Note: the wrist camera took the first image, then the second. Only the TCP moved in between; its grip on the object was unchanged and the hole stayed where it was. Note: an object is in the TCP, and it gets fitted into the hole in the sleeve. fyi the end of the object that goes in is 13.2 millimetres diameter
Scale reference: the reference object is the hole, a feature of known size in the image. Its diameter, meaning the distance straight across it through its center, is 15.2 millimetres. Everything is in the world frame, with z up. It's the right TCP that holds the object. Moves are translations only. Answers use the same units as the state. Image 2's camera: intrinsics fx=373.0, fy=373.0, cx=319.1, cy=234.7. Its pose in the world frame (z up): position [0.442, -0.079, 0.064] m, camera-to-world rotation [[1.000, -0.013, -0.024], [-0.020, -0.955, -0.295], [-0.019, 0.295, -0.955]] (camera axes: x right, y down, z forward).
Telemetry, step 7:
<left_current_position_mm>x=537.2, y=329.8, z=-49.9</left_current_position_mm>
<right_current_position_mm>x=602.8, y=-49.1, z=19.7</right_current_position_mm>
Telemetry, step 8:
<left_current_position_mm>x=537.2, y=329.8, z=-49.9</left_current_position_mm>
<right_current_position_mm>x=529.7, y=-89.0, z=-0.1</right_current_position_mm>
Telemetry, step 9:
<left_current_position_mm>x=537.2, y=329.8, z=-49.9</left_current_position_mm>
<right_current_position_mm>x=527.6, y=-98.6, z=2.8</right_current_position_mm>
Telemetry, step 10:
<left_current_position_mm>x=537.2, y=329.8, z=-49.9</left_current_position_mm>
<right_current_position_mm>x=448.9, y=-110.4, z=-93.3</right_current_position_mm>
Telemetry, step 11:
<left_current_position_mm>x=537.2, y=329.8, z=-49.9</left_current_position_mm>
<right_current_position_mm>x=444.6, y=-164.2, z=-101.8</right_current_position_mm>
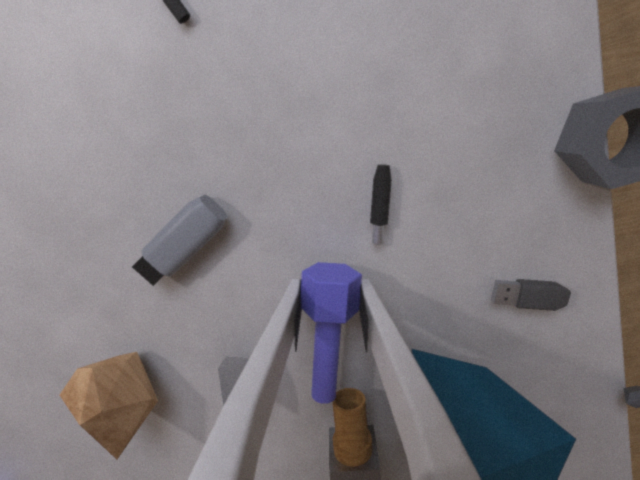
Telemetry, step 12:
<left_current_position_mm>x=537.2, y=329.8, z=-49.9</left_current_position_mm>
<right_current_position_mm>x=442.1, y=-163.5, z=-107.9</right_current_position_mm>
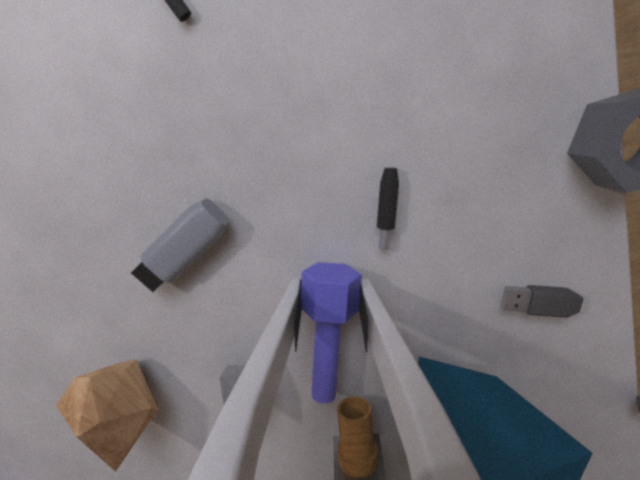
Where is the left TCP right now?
x=537.2, y=329.8, z=-49.9

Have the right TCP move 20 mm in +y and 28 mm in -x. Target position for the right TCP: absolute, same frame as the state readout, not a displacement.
x=414.1, y=-143.5, z=-107.9
